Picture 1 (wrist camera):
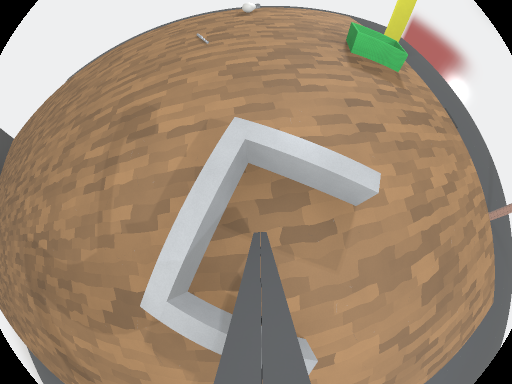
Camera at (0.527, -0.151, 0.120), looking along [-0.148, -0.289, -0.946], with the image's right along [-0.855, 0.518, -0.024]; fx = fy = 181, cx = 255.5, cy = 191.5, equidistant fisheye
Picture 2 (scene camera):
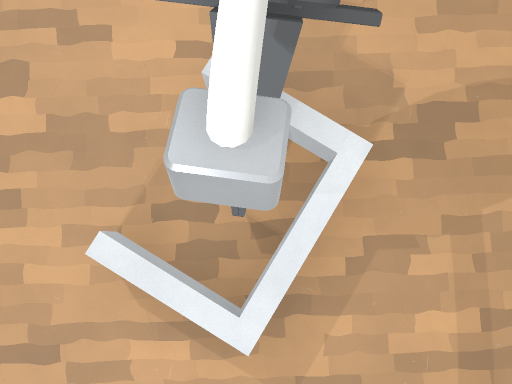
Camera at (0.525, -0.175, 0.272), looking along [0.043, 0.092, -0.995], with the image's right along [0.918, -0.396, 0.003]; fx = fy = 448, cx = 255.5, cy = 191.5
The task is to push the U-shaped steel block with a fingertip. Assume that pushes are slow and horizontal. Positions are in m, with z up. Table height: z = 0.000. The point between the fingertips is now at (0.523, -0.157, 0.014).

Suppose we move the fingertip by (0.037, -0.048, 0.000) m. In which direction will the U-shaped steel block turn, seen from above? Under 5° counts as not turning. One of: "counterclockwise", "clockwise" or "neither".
neither
